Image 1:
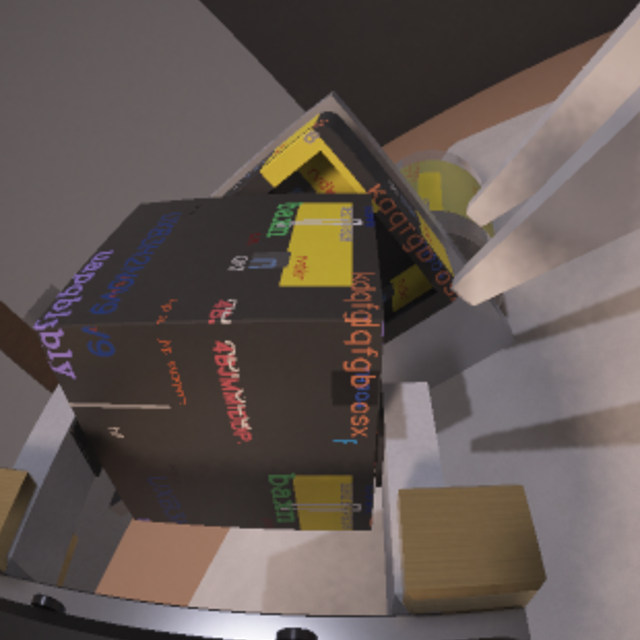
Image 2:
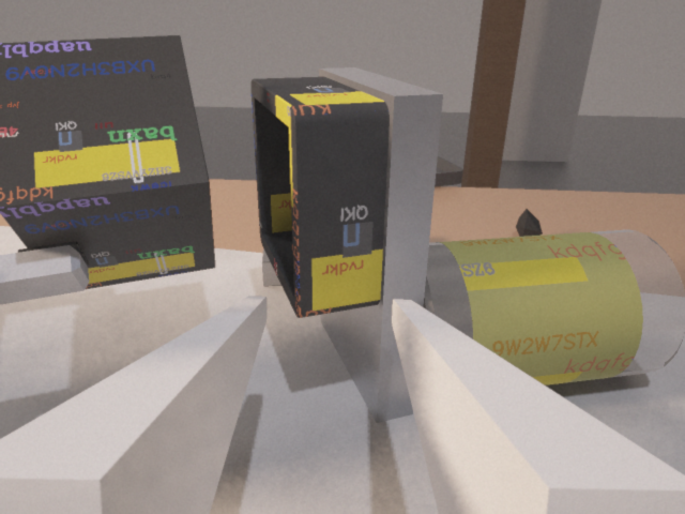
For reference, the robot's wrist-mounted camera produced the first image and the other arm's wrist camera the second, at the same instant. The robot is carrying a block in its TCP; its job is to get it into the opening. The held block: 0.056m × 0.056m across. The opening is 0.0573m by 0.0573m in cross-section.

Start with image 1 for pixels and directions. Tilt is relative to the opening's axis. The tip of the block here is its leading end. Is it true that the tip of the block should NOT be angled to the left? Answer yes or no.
yes
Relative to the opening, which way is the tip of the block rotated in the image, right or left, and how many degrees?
Left, 2 degrees
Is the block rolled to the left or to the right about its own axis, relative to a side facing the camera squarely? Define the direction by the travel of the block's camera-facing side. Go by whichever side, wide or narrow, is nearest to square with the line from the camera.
Left
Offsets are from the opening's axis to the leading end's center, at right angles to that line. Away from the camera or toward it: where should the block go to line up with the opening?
Away from it
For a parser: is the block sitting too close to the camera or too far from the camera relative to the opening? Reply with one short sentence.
It is too close to the camera.
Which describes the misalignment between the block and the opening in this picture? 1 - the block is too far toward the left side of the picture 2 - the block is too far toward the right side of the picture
1
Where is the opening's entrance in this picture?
(309, 277)
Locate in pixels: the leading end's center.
(261, 295)
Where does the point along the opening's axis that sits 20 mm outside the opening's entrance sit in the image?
(302, 311)
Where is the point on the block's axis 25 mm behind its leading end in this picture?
(244, 355)
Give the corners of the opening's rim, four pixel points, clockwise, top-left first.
(184, 267), (320, 150), (437, 292), (302, 377)
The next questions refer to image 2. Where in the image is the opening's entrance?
(272, 191)
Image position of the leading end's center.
(199, 160)
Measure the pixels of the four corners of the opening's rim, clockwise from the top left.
(253, 96), (289, 127), (294, 298), (262, 234)
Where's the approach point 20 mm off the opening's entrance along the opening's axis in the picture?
(216, 196)
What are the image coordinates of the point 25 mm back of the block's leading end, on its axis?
(122, 169)
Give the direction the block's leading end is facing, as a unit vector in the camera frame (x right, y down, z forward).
[0.95, -0.16, 0.27]
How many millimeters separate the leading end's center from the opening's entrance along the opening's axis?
24.3 mm
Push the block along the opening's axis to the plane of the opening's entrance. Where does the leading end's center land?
(269, 155)
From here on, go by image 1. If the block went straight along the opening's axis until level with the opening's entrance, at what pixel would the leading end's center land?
(275, 255)
